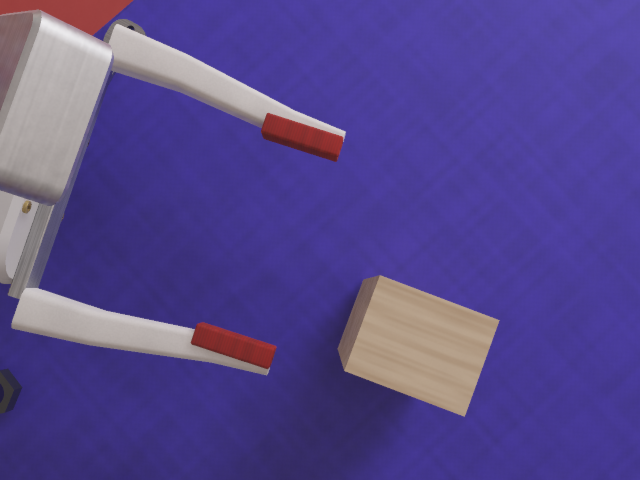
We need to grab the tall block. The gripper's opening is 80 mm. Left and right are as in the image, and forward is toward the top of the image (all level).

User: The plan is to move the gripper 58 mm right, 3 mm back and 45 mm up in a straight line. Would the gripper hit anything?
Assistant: Yes
